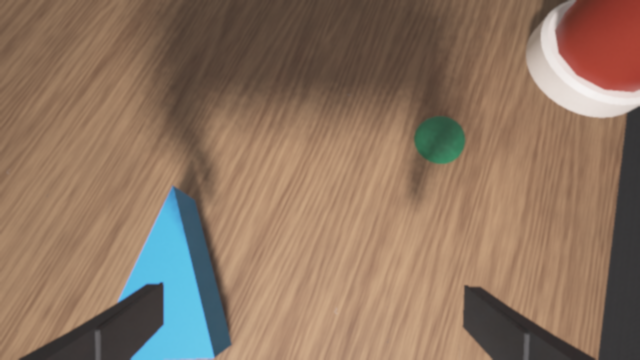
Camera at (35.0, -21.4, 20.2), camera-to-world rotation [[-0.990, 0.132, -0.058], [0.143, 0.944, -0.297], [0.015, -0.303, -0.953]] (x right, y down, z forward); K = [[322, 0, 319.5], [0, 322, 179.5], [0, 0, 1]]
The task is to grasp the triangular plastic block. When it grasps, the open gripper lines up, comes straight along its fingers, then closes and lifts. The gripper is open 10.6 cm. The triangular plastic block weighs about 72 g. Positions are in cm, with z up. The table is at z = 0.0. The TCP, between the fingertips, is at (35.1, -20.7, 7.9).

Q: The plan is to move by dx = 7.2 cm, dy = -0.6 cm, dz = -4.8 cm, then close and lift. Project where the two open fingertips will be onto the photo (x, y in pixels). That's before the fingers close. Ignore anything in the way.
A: (56, 307) and (274, 309)

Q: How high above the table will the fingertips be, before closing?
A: 3.2 cm

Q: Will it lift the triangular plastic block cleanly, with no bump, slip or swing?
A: Yes.

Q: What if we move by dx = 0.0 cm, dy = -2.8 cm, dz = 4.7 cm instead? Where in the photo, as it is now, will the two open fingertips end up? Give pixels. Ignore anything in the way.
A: (77, 194) and (515, 199)

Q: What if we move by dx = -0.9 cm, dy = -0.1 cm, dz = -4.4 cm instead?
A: (222, 291) and (439, 293)

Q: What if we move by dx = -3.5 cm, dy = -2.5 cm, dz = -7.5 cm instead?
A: (277, 242) and (452, 244)
